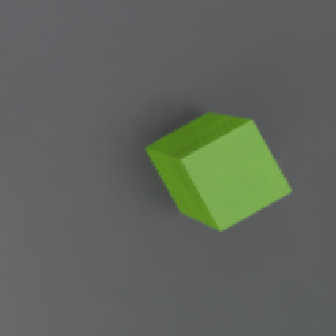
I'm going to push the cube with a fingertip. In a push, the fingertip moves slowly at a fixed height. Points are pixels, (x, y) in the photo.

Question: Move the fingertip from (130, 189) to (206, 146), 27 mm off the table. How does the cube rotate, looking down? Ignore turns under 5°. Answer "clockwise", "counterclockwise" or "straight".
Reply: clockwise
